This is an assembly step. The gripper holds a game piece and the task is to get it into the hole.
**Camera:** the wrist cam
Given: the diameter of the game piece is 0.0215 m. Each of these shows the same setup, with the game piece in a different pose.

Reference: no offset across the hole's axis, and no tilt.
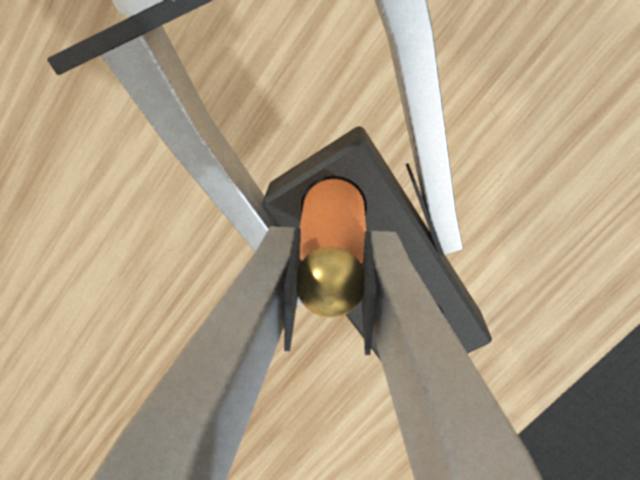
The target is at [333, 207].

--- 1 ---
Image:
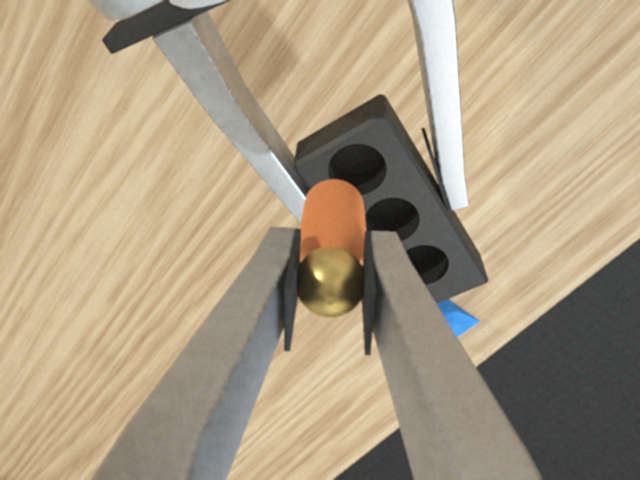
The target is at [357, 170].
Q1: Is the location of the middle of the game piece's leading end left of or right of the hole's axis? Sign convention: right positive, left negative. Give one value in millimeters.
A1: -9.0

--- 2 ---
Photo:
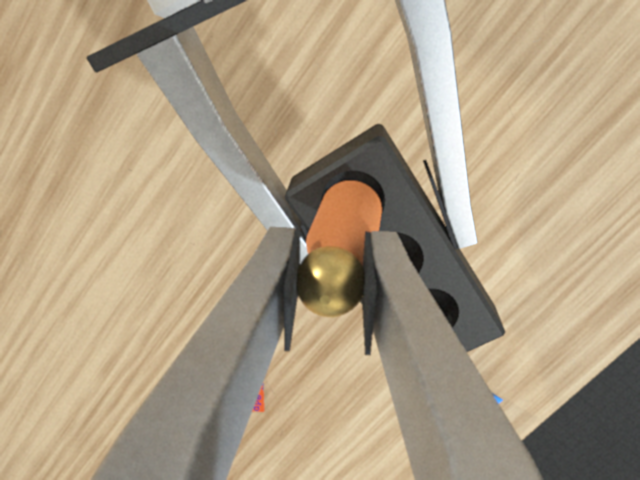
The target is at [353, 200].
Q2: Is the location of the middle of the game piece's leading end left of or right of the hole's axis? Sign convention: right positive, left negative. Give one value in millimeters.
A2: -0.5

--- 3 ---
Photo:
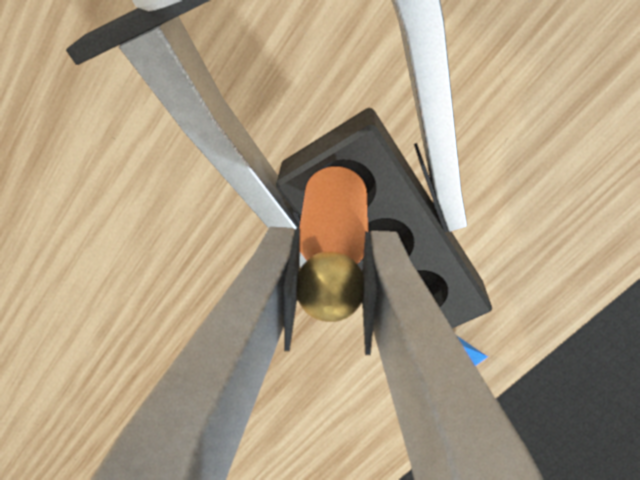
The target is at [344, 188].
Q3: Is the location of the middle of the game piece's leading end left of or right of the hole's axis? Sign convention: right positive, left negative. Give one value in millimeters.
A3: -3.2

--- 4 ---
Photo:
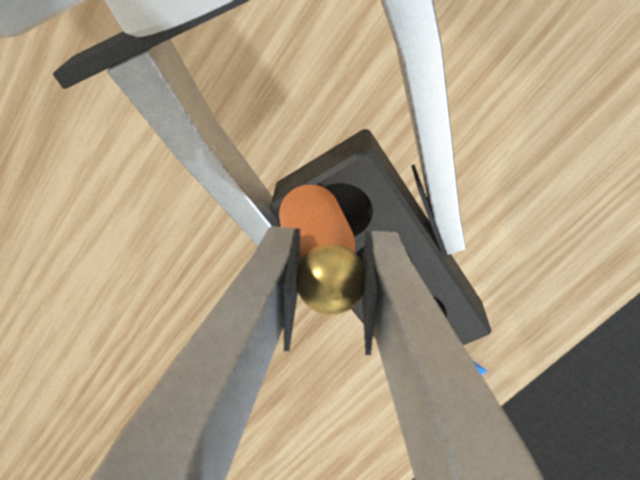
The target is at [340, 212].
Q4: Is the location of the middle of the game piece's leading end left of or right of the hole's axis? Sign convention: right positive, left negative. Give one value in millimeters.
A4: -11.3

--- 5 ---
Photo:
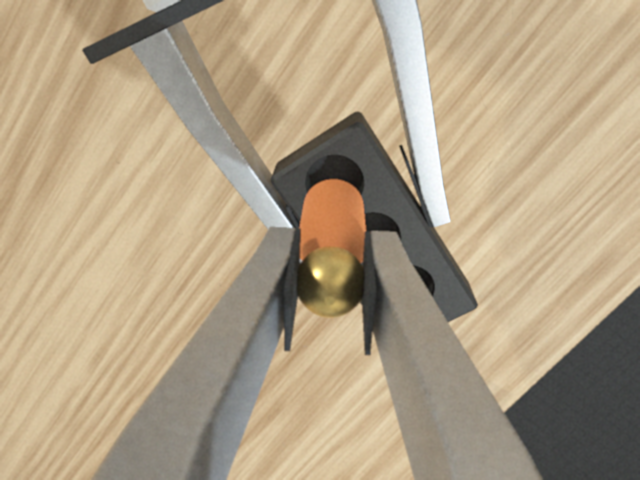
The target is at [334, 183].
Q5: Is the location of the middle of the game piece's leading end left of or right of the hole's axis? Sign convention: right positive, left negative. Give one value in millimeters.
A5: -0.1

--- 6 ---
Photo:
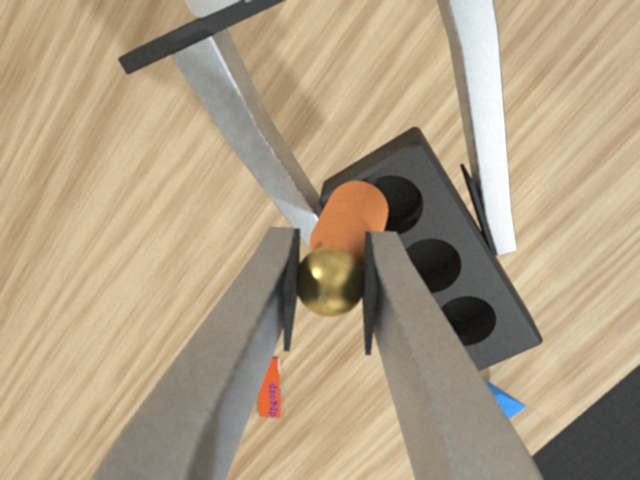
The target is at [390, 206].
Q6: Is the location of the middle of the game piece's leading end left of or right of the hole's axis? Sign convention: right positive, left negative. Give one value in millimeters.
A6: -11.7

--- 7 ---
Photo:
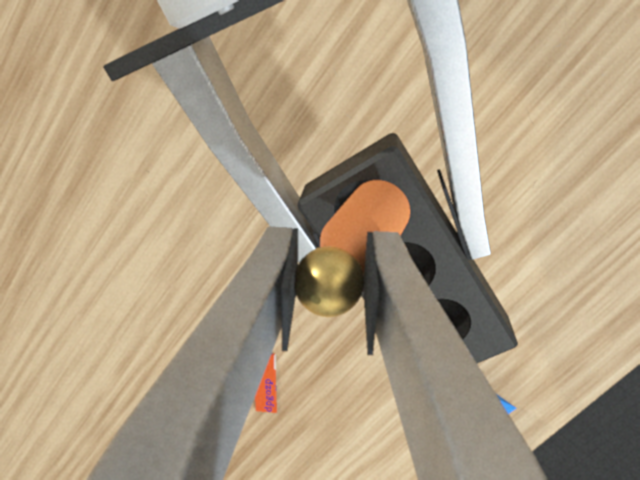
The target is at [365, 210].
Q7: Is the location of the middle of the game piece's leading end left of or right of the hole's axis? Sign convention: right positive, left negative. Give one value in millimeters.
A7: 5.2
